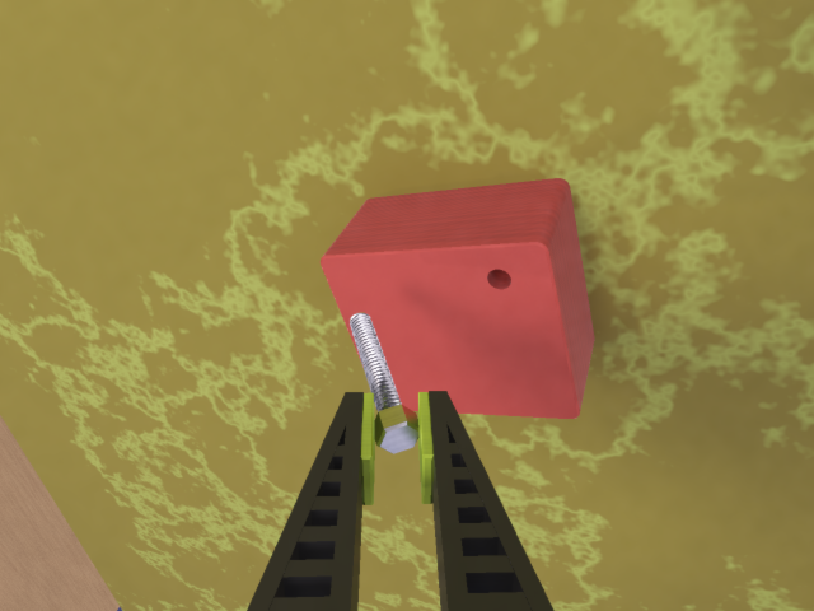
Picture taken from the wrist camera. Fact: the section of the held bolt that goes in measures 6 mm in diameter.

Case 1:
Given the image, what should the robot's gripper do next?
Tilt the held bolt's tail end 32° left and 13° to the far side, pivoting on its tip. Shift the held bolt 29.4 mm right and 11.9 mm to the near side. Then guide it straight in.
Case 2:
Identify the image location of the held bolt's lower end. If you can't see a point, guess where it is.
(359, 320)
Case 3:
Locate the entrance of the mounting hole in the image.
(499, 279)
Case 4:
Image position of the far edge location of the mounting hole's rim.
(494, 287)
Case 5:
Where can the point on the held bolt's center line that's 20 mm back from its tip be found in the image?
(376, 370)
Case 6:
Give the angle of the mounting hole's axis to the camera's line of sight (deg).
38
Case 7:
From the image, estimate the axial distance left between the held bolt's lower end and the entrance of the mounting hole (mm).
28.6
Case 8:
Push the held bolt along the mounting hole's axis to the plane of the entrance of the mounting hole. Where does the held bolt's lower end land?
(396, 261)
